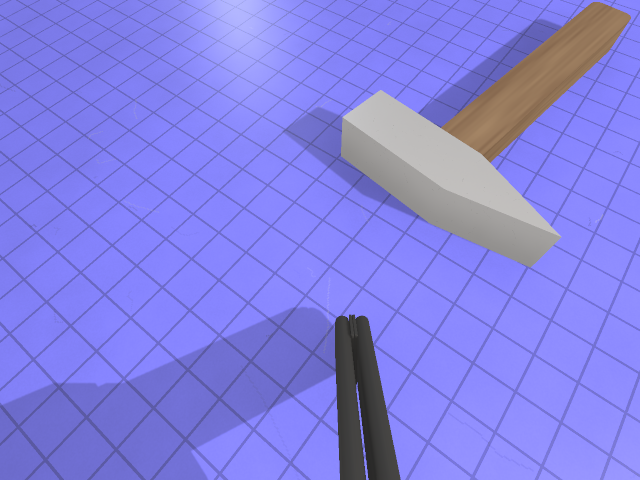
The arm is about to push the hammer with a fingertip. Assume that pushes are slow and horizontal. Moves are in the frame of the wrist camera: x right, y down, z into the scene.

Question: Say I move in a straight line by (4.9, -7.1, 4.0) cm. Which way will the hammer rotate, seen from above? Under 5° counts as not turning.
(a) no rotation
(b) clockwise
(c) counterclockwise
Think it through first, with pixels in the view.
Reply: The push goes from (351, 338) to (441, 179).
In the view, it goes mostly up.
The center of mass is at (436, 160). Projected to the push's height, it's at (434, 167).
The push's line passes right of the center of mass.
Pushing up, right of the center of mass, turns it counterclockwise.
Answer: c
